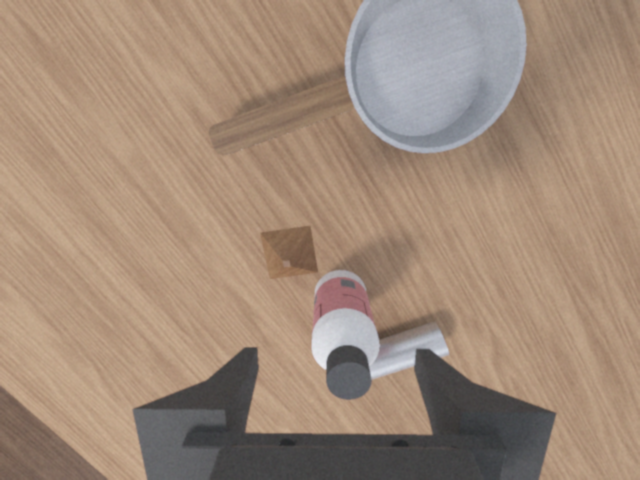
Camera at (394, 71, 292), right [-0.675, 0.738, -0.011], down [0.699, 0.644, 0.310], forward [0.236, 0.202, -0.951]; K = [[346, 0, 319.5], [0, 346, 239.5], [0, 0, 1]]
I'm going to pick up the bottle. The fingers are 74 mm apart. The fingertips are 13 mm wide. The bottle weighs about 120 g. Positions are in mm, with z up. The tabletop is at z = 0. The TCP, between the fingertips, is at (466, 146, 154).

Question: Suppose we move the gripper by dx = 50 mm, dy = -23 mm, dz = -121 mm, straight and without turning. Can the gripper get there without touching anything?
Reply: No

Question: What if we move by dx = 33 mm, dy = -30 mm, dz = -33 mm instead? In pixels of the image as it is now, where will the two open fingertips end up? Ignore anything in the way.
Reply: (191, 327) and (320, 327)

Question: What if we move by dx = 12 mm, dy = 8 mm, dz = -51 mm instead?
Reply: (270, 324) and (388, 325)
